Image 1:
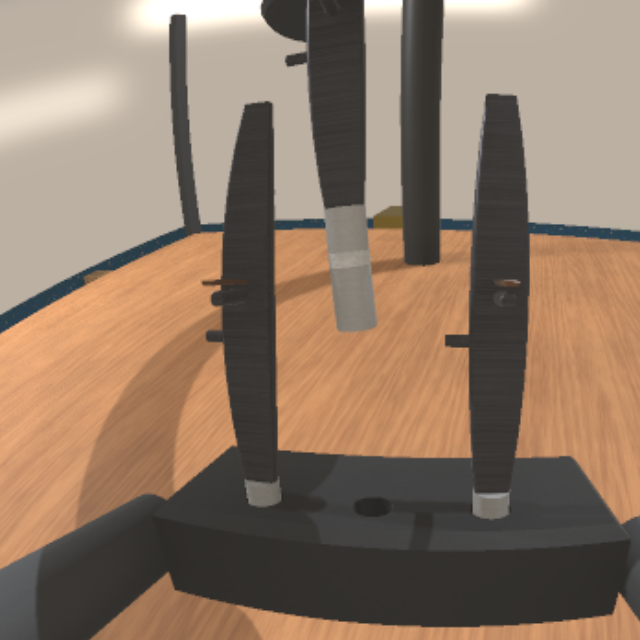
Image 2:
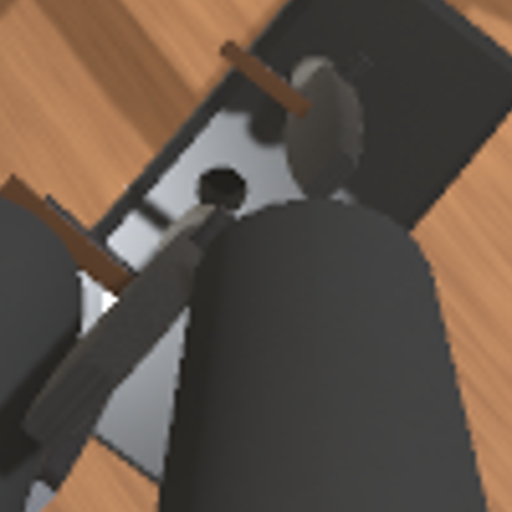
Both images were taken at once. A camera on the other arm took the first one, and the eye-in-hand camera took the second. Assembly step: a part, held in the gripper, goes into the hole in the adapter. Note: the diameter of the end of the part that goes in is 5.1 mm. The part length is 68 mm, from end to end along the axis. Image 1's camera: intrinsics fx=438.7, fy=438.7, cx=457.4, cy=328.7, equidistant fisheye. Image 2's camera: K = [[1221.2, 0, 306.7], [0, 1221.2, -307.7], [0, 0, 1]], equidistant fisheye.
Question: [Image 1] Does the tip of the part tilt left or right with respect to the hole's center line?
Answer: Right
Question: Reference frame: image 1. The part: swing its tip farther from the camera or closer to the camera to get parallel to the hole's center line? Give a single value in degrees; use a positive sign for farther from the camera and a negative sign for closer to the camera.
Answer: -4
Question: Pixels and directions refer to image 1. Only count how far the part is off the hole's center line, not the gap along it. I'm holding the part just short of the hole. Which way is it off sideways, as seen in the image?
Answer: Left.
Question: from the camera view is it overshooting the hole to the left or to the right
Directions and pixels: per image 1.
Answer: to the left
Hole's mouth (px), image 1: (373, 506)
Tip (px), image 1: (357, 327)
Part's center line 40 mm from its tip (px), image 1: (335, 23)
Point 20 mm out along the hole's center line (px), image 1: (367, 368)
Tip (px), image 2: (205, 231)
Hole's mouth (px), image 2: (221, 190)
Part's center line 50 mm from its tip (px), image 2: (130, 327)
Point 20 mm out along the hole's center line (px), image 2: (209, 232)
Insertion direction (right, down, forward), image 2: [-0.01, 0.20, 0.98]
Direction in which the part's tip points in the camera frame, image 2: [0.00, 0.33, 0.94]
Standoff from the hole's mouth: 25.3 mm
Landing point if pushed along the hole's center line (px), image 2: (221, 178)
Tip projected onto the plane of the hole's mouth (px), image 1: (364, 509)
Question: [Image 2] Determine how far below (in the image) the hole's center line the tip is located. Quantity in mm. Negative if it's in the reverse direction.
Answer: -1.5
